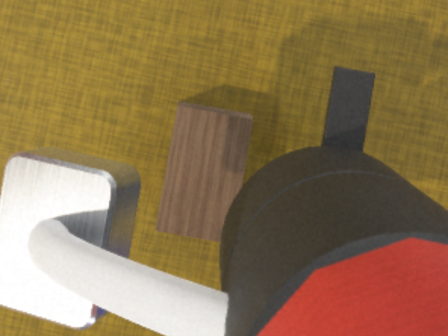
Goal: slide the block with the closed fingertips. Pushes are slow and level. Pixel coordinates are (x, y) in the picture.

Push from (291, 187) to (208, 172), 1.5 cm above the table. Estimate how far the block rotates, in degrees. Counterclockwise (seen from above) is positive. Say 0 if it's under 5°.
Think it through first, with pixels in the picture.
In the picture, it goes mostly left.
The center of mass is at (204, 170).
The push's line passes through the center of mass.
Pushing left, through the center of mass, slides it with almost no turn.
Answer: 0
